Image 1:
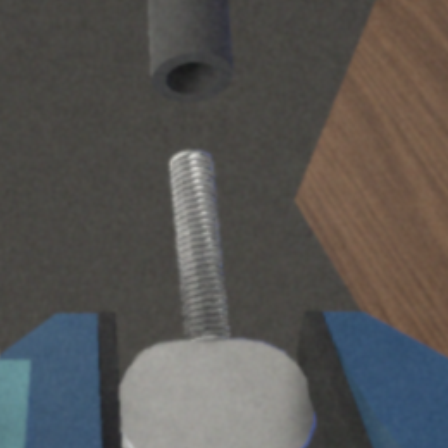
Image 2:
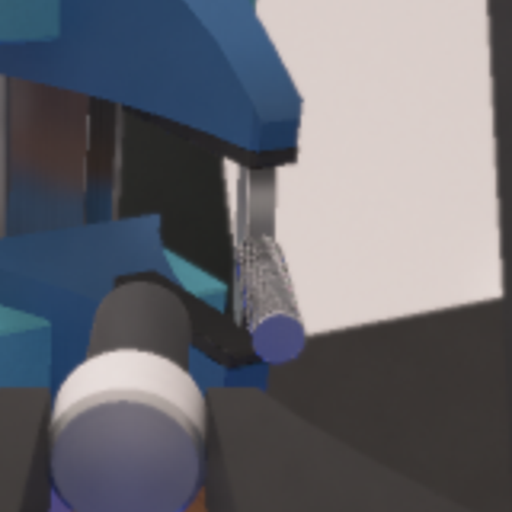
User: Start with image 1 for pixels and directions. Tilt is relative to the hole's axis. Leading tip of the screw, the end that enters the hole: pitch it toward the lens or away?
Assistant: Toward the lens
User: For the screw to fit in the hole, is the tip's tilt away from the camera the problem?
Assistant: Yes
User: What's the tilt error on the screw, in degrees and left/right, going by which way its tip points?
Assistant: 2° left
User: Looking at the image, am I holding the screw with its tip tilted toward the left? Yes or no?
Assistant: Yes
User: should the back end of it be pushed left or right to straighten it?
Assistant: left
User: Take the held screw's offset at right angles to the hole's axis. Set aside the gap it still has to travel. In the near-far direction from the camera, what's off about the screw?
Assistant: It's too far from the camera.
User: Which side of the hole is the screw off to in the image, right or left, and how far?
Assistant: Left, 0.6 mm
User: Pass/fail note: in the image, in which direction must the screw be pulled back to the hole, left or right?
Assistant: Right
